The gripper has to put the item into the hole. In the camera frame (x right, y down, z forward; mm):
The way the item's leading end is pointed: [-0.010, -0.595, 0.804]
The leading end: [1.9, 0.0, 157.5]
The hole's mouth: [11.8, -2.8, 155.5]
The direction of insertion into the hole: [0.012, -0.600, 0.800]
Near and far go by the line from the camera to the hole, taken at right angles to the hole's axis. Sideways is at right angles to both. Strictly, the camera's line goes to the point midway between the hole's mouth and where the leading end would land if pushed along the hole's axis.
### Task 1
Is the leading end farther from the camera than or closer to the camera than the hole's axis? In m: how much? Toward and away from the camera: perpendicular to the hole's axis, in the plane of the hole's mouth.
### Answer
Farther, 0.0029 m
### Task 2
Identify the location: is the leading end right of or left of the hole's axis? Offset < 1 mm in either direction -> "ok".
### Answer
Left
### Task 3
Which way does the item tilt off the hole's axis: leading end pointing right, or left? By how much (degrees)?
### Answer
Left, 1.3 degrees
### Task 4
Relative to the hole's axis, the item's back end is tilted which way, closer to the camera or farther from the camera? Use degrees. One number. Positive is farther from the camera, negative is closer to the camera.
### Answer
-0.3
